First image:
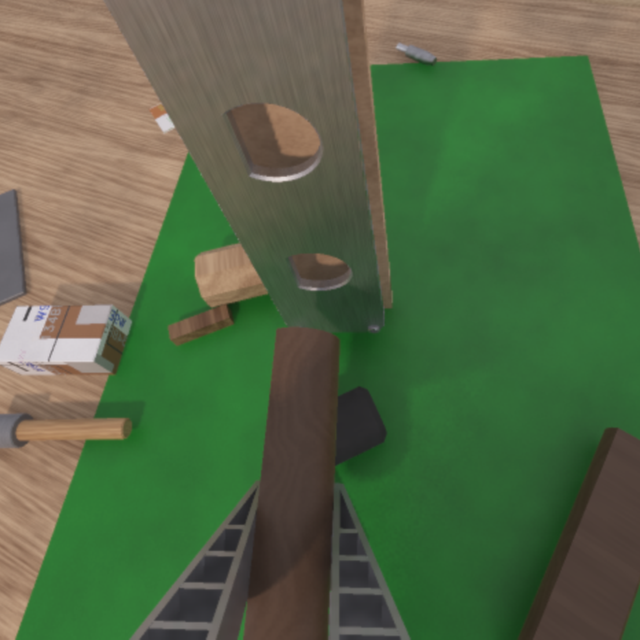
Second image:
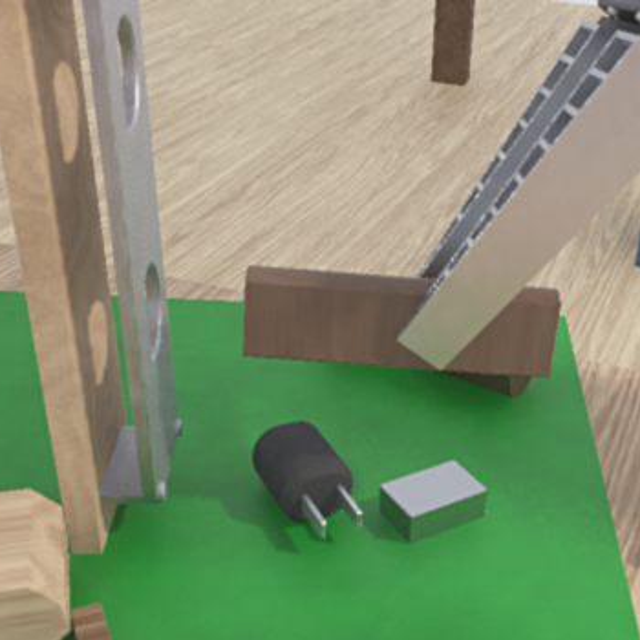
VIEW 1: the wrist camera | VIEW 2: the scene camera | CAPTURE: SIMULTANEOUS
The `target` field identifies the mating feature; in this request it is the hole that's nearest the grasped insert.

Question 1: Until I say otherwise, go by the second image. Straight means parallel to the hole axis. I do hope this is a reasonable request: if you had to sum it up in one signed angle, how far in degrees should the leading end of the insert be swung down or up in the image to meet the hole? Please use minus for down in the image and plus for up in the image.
-3°

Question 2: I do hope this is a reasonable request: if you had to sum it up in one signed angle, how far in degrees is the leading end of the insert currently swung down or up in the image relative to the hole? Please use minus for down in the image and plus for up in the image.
+3°

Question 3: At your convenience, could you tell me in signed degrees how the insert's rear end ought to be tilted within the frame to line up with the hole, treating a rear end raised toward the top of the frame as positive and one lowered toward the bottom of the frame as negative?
+3°

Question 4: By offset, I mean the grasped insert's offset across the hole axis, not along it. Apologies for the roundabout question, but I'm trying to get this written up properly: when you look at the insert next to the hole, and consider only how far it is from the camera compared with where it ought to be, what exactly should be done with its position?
Move it farther from the camera
